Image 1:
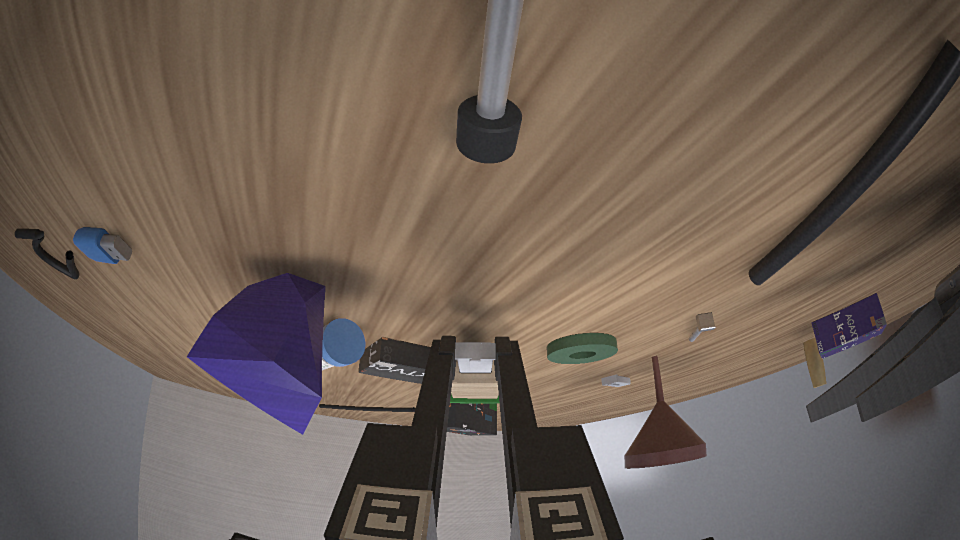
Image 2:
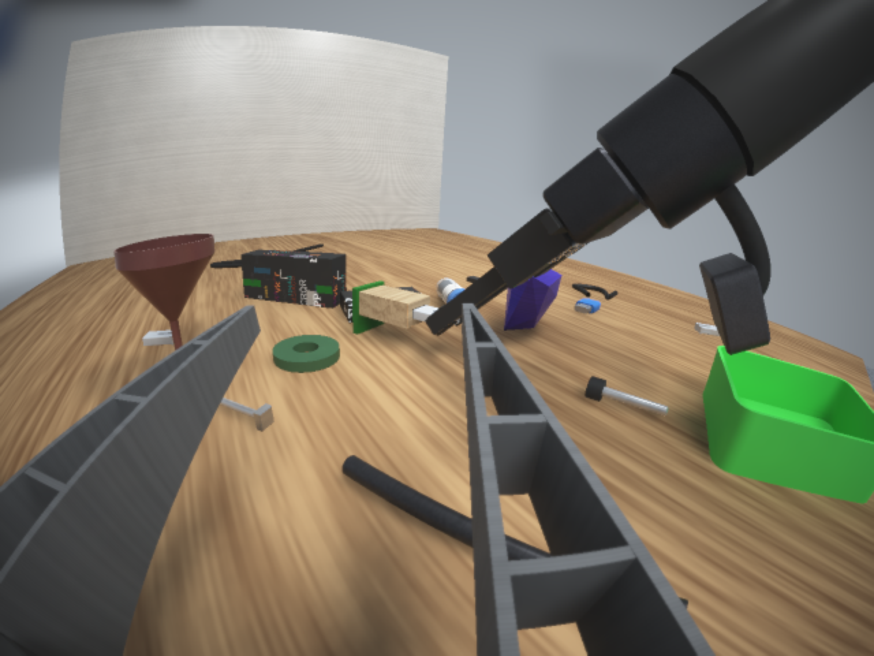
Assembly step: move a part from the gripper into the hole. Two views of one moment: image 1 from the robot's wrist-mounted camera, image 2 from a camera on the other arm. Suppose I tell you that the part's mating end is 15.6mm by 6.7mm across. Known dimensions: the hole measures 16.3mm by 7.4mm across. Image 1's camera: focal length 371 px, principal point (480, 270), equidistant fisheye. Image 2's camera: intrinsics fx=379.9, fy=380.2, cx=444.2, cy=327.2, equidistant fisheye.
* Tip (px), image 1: (475, 366)
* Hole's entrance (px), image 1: (475, 366)
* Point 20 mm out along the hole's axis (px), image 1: (475, 355)
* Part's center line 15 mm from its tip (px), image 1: (475, 358)
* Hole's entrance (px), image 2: (419, 311)
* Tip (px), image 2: (419, 311)
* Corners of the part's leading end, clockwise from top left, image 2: (413, 309), (425, 305), (425, 313), (412, 319)
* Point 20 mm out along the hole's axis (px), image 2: (442, 318)
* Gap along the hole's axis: 0.2 mm
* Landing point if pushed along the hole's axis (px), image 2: (419, 311)
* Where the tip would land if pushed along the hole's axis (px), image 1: (475, 366)
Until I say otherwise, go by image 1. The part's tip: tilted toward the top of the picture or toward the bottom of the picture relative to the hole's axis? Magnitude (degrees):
0 degrees
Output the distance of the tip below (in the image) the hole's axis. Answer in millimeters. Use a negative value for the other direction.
0.0
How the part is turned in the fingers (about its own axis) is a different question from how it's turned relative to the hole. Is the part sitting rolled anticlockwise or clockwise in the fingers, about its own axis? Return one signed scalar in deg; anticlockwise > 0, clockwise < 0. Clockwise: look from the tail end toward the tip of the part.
0
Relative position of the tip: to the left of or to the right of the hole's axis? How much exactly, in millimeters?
0.0 mm
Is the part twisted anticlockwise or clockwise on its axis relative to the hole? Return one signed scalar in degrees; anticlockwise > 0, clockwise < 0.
0
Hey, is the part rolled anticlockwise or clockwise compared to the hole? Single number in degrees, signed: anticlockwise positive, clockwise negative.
0
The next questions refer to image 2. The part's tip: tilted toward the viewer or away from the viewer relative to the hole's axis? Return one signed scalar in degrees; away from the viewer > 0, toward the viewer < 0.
0
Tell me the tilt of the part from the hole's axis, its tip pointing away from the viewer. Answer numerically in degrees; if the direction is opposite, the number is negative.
0
